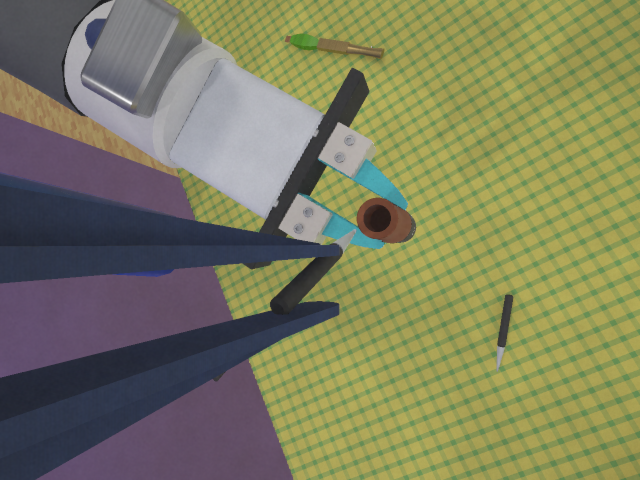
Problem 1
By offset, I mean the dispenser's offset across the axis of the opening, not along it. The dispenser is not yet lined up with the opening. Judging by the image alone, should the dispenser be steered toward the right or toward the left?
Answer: Toward the right

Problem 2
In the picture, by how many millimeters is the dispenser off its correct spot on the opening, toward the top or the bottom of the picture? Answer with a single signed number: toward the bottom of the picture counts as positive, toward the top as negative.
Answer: +4 mm

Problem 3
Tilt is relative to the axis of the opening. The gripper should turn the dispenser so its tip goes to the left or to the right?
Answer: So the tip goes to the left.

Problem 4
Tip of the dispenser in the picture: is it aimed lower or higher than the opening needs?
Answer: higher
